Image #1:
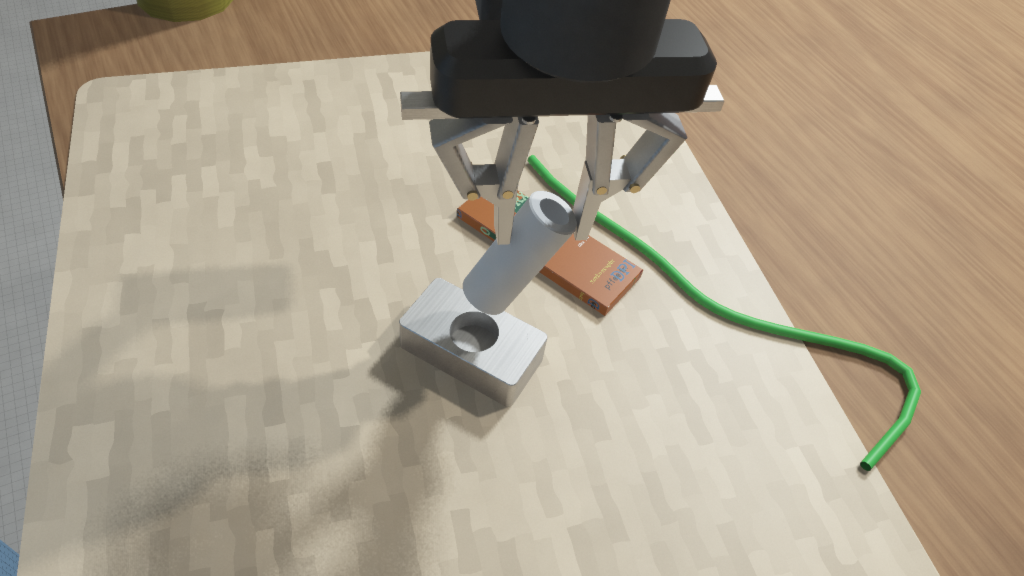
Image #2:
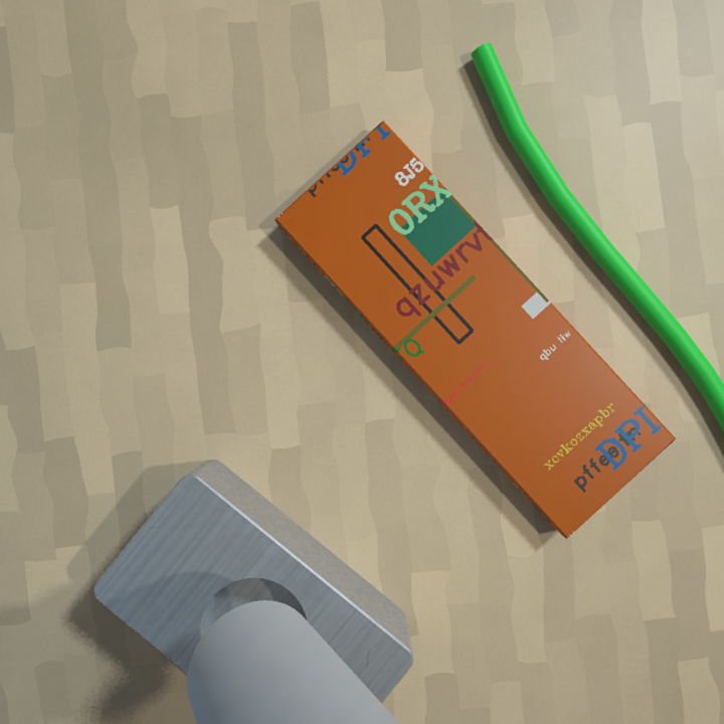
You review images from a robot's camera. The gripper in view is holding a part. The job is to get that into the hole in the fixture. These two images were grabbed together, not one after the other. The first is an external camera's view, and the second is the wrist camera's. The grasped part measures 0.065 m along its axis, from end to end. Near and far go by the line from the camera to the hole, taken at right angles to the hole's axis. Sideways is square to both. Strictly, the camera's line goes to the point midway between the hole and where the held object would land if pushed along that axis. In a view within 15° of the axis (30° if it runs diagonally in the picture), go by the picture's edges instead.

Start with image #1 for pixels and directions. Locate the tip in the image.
(485, 293)

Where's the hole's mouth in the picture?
(474, 331)

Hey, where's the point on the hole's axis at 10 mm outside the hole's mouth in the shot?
(475, 320)

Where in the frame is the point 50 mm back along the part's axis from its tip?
(537, 232)

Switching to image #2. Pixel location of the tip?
(254, 667)

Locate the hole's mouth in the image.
(254, 632)

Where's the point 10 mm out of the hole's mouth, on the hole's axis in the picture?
(246, 652)

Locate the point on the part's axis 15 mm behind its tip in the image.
(277, 706)

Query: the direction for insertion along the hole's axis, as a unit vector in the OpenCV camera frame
[0.01, 0.01, 1.00]

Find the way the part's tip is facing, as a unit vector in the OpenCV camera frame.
[-0.43, 0.02, 0.90]

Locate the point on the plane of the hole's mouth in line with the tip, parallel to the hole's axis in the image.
(274, 612)

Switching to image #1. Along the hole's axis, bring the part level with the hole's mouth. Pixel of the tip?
(482, 323)

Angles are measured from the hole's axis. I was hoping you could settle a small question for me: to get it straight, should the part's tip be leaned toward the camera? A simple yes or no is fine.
No

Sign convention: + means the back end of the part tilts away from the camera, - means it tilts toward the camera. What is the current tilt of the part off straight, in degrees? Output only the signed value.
+6

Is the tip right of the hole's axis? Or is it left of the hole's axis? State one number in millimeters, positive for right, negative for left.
+4

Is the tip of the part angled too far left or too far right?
Too far left

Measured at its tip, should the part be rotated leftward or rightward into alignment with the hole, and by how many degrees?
Rightward, 25°

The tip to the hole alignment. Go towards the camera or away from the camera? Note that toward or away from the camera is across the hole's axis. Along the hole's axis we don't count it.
towards

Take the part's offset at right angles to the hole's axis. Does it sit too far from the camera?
Yes.
